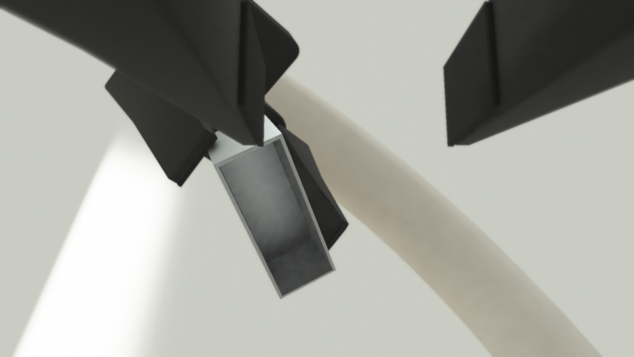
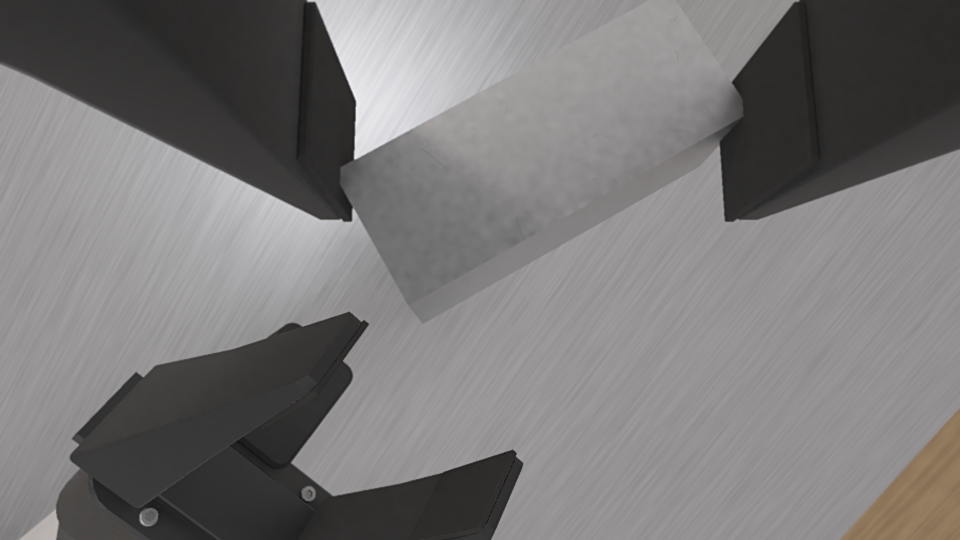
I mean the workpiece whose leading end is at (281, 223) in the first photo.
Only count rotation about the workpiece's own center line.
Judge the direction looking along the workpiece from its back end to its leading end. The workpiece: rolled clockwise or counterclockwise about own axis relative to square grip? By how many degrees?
counterclockwise, 30 degrees
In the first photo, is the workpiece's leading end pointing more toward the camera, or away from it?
toward
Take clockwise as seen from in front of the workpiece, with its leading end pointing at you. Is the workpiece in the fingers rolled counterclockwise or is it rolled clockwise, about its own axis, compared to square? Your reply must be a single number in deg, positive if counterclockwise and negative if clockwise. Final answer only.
-30
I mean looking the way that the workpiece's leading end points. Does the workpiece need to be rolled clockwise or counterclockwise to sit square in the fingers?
clockwise
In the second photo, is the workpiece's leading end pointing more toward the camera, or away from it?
away
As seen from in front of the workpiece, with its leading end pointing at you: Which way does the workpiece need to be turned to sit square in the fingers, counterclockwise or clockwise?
counterclockwise
